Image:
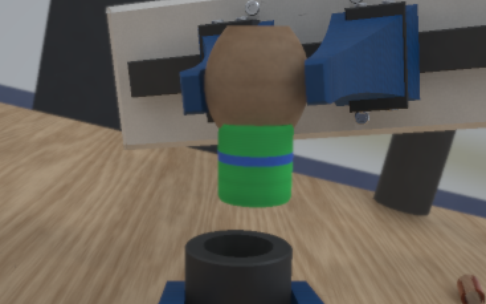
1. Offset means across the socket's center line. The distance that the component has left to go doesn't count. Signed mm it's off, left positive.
-2.9 mm
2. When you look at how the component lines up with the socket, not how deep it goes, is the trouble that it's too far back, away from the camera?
No
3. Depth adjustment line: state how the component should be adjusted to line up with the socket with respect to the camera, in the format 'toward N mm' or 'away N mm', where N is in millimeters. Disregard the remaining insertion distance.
away 5.6 mm
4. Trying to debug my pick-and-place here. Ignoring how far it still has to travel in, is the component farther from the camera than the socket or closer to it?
Closer
